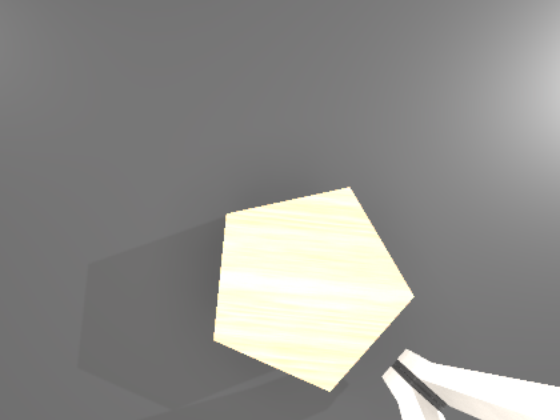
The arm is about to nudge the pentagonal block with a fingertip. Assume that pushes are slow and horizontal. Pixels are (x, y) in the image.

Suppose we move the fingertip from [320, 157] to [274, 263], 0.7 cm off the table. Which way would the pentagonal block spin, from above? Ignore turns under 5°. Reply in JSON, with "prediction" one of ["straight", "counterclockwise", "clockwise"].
{"prediction": "counterclockwise"}
